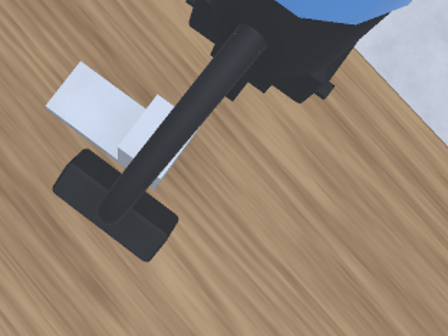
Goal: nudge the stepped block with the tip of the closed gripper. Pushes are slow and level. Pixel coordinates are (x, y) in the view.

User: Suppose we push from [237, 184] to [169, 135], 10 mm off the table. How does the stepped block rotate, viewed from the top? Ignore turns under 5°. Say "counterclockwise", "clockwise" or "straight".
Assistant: counterclockwise
